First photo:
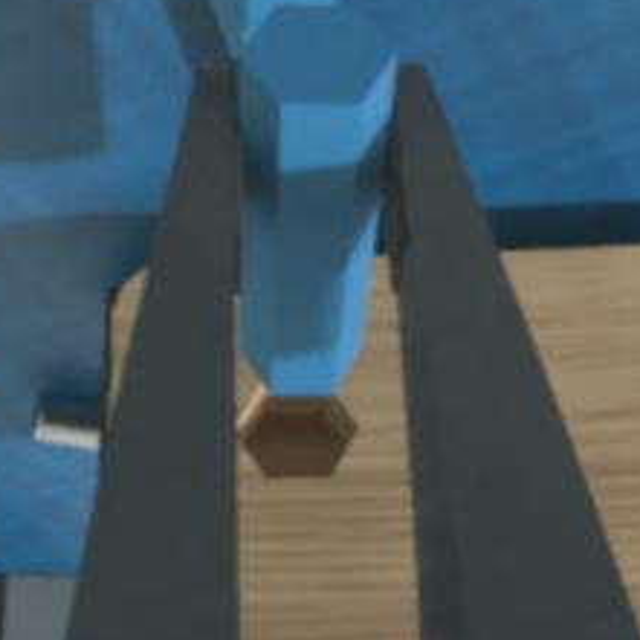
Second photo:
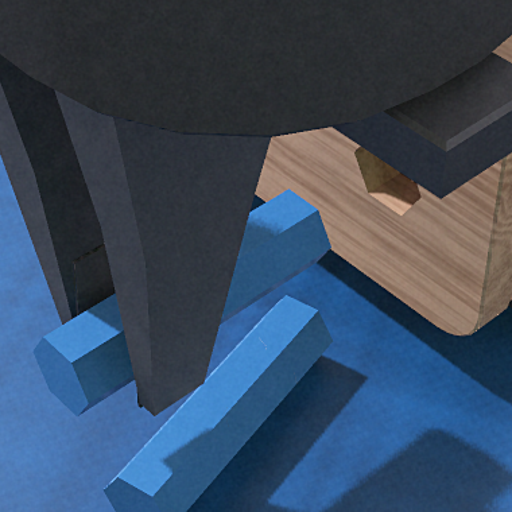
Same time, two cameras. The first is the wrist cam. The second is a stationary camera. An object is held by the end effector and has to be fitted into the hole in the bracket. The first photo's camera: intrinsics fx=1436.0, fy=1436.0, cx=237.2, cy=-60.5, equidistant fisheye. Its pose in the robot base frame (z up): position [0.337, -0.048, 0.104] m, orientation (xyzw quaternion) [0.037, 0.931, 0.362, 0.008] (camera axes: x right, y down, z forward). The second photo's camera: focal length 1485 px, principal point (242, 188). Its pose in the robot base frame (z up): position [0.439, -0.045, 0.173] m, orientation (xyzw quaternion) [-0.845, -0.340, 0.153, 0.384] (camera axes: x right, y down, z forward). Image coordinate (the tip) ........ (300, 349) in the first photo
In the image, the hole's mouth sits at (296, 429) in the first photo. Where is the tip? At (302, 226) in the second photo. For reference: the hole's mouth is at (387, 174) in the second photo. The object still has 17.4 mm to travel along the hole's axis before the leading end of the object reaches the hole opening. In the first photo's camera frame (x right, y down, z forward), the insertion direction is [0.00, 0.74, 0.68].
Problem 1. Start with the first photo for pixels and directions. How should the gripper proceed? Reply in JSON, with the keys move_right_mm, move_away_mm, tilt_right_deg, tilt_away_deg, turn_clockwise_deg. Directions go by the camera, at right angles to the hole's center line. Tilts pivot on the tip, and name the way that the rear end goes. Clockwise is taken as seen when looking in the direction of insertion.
{"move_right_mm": 0.1, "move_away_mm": 0.5, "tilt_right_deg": 0, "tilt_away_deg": 0, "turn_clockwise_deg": 0}
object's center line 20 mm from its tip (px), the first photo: (307, 229)
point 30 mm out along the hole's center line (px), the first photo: (306, 272)
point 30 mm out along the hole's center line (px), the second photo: (234, 270)
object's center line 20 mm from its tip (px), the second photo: (194, 293)
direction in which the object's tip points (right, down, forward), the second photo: [0.74, -0.44, 0.51]
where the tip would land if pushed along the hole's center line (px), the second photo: (388, 172)
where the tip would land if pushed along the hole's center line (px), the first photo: (294, 433)
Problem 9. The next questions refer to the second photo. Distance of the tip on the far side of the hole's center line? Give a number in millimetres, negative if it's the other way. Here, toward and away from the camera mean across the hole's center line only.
-0.5
